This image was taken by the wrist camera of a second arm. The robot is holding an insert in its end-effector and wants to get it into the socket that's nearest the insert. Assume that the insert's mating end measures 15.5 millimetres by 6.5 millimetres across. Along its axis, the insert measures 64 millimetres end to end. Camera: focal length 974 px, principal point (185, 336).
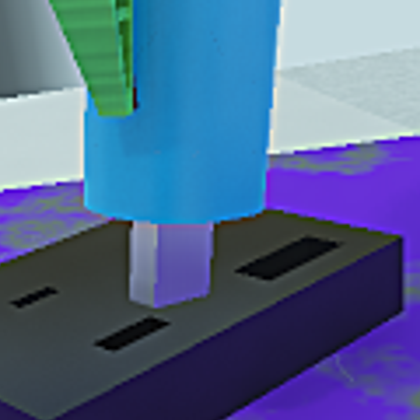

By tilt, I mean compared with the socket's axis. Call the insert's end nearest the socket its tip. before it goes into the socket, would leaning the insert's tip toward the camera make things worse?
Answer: yes

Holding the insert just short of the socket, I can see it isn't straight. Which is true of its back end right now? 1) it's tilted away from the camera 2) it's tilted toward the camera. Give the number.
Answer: 1

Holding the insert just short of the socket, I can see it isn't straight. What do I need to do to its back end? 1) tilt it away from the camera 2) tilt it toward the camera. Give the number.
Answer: 2

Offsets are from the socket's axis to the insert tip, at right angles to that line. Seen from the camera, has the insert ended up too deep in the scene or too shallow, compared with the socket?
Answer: Too shallow

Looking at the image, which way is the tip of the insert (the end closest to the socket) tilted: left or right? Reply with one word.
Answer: left

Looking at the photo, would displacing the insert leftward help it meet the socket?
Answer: Yes

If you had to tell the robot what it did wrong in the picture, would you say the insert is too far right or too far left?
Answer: I'd say it's too far right.

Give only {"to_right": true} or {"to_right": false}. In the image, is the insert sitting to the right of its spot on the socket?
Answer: {"to_right": true}
